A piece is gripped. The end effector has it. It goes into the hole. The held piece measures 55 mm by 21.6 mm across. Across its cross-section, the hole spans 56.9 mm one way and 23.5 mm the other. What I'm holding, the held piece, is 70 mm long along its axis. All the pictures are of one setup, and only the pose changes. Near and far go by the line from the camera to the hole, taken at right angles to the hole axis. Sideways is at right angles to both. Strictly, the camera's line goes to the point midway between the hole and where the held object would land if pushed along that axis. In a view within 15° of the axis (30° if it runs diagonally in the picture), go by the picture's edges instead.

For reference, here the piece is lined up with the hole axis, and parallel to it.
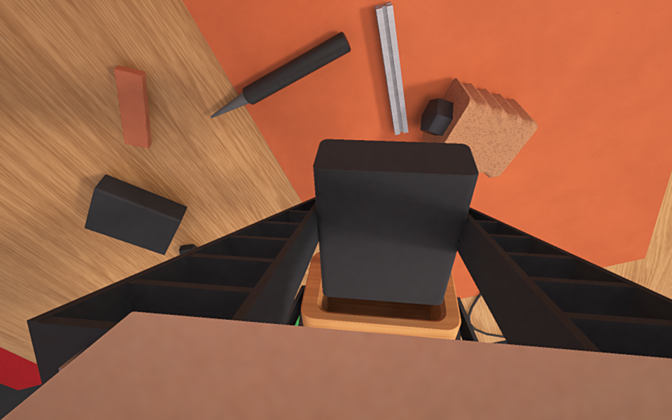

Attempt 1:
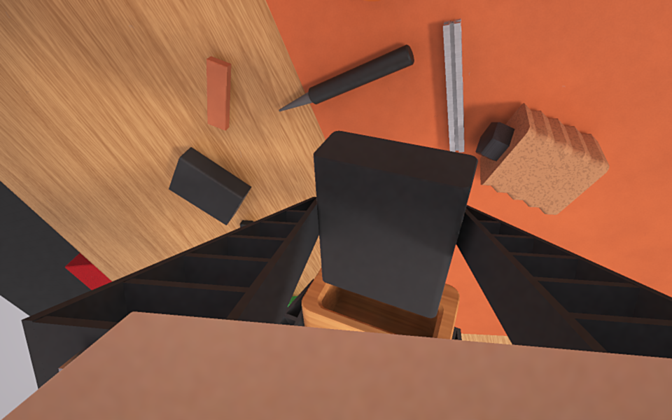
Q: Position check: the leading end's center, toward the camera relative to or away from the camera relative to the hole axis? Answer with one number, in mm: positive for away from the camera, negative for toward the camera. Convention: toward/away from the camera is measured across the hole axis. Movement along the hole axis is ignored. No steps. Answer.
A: 0.6
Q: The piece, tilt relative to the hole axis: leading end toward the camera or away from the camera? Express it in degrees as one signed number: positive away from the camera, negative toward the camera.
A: 0
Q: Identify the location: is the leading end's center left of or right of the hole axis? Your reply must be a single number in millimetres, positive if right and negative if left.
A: 0.2
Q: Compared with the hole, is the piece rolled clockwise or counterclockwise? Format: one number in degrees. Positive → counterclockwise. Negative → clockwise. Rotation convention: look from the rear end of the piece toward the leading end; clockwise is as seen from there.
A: 0
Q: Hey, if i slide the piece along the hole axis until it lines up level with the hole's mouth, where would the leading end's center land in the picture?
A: (379, 303)

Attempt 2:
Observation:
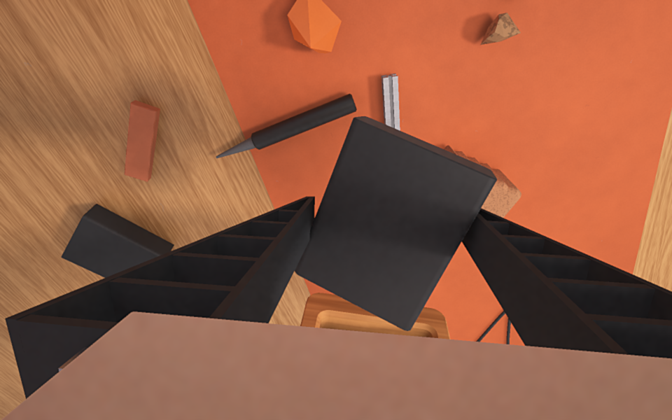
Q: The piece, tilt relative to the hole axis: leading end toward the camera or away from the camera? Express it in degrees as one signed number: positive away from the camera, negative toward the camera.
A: -10
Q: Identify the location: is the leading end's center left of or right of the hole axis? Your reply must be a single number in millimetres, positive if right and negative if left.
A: -13.5
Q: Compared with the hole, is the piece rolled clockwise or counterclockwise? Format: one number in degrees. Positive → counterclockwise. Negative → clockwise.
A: -13
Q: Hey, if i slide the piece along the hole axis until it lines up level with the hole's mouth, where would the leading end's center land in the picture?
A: (348, 334)

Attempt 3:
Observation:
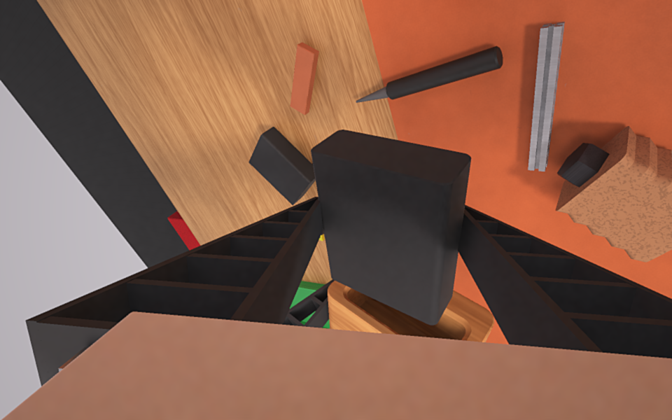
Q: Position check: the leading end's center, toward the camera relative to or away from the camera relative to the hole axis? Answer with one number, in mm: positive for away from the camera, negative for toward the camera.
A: 1.9
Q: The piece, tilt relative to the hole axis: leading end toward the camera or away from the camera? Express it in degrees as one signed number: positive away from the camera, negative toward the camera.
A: -2
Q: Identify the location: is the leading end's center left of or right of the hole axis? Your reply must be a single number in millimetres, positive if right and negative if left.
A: -8.6
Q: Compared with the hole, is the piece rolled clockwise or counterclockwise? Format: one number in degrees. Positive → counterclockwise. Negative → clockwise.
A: 6
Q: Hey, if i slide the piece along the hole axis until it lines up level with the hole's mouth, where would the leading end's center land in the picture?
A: (386, 302)

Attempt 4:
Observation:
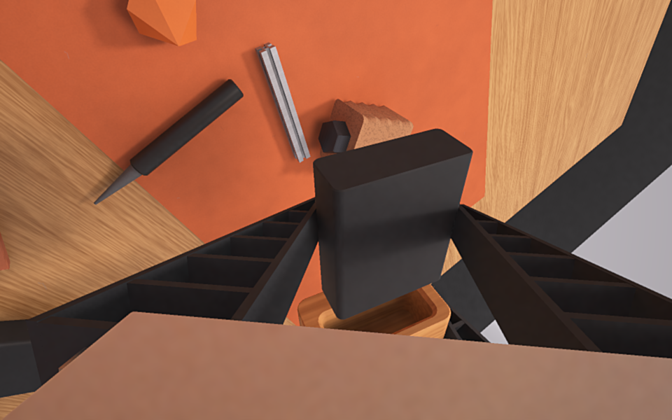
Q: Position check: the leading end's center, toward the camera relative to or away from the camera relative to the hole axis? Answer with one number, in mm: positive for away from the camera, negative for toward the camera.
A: -0.4
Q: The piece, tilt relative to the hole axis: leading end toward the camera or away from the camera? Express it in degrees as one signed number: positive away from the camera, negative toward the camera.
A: 0
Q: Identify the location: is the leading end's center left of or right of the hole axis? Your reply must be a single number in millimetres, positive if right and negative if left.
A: 0.3
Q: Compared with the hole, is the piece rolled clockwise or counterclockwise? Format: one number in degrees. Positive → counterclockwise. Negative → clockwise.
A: 0
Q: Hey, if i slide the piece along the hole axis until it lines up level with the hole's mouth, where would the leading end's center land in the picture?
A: (378, 314)

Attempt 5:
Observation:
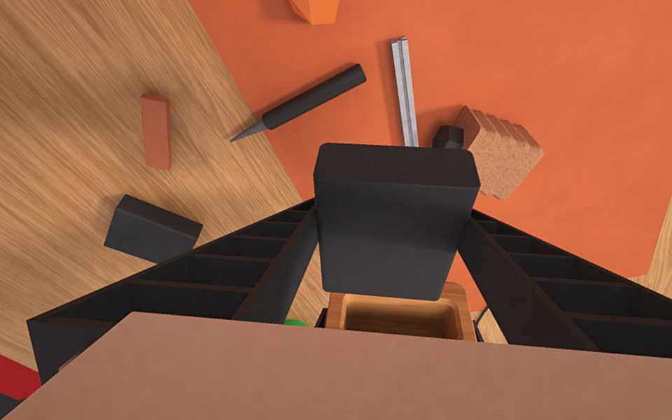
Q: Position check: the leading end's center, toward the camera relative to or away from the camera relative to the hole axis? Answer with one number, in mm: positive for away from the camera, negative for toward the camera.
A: 2.9
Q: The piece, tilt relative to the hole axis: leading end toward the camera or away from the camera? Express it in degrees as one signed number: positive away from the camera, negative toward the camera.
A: 7
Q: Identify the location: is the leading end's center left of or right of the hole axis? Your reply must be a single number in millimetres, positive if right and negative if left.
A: -11.8
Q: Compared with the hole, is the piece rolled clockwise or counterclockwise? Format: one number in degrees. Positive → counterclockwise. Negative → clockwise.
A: 0
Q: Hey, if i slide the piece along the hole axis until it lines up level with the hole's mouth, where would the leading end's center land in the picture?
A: (377, 308)

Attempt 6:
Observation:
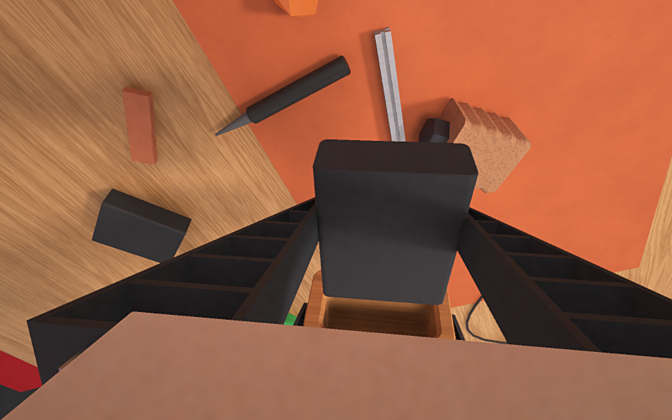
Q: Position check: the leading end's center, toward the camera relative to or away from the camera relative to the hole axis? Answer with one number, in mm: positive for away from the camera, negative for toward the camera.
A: 0.8
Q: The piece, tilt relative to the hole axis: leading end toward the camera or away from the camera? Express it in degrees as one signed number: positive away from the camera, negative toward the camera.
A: 0
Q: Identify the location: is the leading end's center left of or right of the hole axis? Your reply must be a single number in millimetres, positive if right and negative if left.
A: 0.1
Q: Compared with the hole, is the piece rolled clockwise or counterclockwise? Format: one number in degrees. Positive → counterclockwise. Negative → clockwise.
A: 0
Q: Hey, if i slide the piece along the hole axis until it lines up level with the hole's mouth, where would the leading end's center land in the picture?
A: (379, 310)

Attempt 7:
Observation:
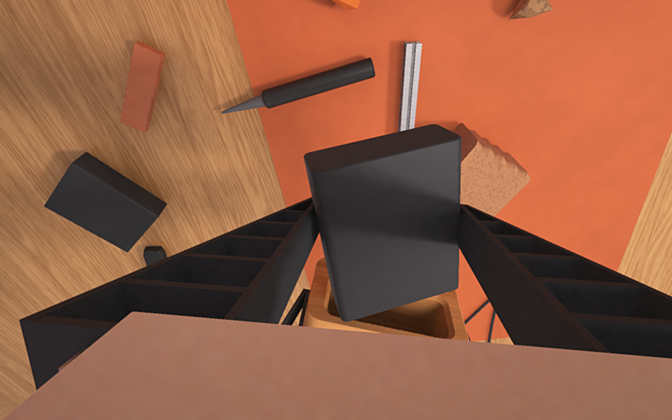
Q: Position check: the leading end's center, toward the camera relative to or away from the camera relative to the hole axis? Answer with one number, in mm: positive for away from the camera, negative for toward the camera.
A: 0.1
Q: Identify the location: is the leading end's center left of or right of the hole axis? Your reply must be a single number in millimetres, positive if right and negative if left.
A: -0.2
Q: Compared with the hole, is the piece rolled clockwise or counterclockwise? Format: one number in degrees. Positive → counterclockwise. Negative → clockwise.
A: 19
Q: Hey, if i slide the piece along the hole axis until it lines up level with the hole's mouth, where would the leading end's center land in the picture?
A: (388, 304)
